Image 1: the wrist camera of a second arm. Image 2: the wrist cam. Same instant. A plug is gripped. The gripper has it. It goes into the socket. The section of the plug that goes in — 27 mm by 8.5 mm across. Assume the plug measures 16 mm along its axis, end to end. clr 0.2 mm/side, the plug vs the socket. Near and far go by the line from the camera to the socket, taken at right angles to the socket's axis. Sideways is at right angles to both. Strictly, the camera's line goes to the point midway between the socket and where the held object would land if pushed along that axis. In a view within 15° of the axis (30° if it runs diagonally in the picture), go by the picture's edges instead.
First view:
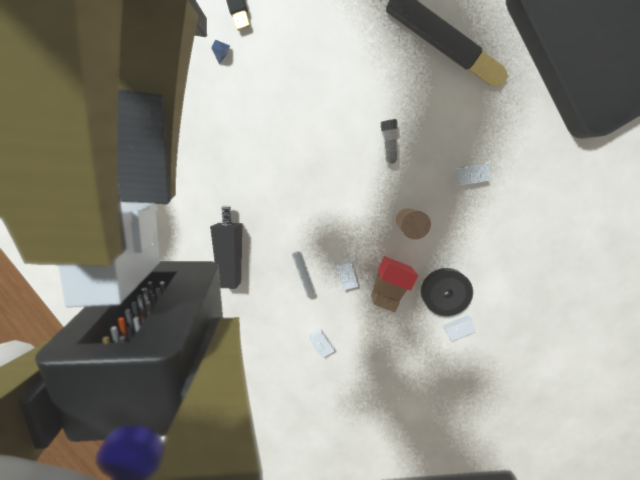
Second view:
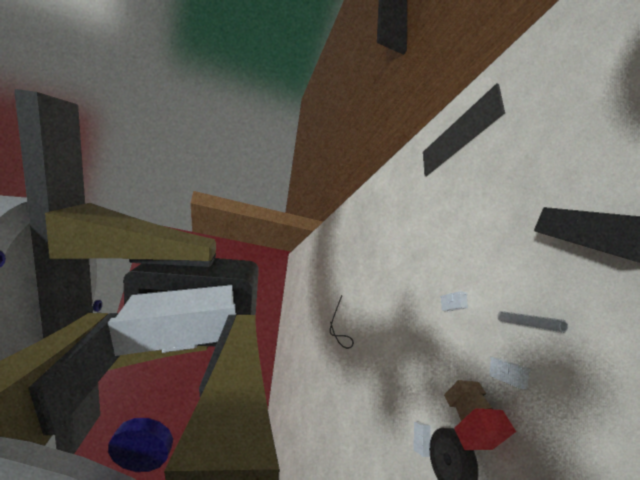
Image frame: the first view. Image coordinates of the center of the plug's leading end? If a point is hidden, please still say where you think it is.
(122, 281)

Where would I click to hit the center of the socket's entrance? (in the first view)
(136, 300)

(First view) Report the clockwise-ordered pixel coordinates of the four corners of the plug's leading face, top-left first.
(65, 308), (124, 264), (160, 263), (120, 305)

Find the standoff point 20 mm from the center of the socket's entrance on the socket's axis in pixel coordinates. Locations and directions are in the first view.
(117, 212)

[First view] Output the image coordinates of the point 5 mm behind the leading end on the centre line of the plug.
(119, 258)

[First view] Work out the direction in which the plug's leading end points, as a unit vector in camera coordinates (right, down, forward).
[-0.03, 0.98, 0.22]

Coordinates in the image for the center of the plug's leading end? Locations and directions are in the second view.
(185, 302)

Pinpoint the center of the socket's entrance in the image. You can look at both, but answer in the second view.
(185, 304)

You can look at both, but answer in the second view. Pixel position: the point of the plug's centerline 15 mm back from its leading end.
(176, 329)

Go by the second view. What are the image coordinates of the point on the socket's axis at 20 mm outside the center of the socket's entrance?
(158, 340)

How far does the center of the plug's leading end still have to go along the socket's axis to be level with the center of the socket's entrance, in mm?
4.2 mm

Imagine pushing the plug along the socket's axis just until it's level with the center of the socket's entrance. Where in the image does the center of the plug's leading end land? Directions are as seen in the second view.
(190, 297)

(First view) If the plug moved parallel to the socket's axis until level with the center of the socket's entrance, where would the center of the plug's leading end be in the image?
(126, 297)

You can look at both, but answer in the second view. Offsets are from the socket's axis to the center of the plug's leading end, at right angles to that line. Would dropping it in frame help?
Yes

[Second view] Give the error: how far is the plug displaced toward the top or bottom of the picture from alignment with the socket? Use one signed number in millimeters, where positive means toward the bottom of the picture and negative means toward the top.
-2.6 mm

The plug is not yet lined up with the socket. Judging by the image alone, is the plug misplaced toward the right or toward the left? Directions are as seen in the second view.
Toward the right

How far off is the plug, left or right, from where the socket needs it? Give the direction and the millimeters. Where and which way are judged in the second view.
1.6 mm right

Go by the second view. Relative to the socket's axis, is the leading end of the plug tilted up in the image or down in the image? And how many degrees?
Up, 1 degree

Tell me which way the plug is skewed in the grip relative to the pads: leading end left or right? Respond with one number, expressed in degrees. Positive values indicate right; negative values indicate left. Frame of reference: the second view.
-11

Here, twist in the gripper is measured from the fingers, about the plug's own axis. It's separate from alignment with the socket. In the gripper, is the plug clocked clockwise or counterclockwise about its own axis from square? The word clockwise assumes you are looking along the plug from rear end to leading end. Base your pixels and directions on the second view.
Counterclockwise

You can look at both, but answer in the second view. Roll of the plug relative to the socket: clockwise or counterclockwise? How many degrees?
Counterclockwise, 7 degrees

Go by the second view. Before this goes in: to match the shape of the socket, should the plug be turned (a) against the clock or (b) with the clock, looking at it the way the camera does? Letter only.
b

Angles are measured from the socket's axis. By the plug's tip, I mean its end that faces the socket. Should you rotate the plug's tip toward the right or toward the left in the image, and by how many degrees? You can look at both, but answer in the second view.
Toward the right, 10°

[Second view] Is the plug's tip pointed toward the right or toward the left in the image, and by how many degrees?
Toward the left, 10°
